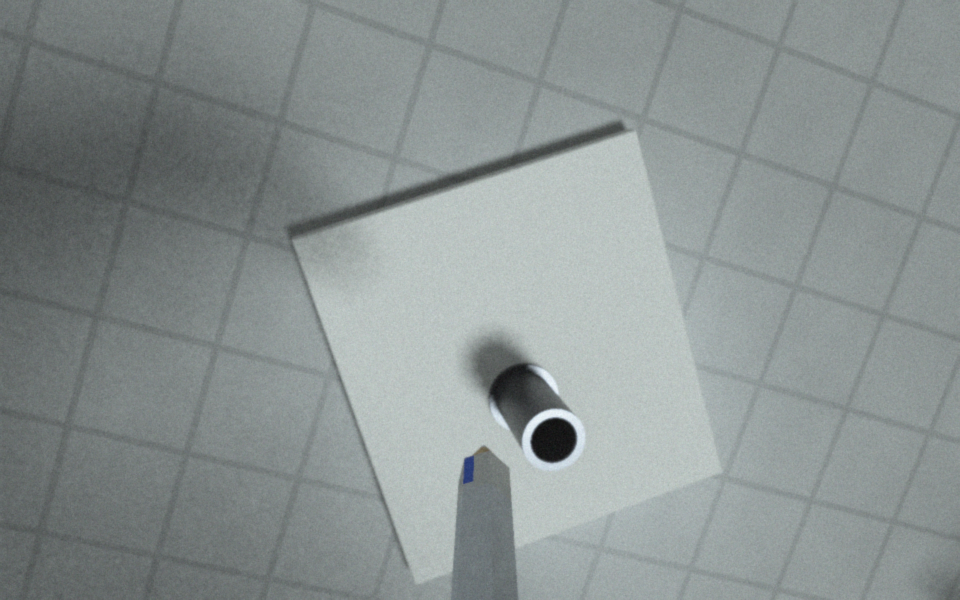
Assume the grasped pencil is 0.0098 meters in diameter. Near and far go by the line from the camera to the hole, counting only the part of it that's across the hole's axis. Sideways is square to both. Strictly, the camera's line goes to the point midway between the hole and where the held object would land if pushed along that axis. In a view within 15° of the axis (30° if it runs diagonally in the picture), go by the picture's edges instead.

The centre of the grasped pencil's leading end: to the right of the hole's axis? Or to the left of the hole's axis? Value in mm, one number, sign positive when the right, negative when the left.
-14.0
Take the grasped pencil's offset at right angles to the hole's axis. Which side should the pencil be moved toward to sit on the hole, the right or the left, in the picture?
right
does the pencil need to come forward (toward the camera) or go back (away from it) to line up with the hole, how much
back, 25.1 mm
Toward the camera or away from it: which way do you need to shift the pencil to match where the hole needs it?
Away
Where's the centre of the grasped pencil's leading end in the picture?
x=483, y=447
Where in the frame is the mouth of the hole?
x=553, y=440
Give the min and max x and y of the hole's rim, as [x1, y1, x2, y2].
[531, 418, 575, 461]
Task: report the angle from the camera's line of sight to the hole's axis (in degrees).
25°
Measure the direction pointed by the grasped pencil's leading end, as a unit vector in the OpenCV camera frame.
[0.00, -0.22, 0.97]
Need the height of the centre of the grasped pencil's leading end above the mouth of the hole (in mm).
40.1 mm
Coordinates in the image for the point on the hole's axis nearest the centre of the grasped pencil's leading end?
x=602, y=507
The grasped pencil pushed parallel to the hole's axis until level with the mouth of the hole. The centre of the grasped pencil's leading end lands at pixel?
x=455, y=388
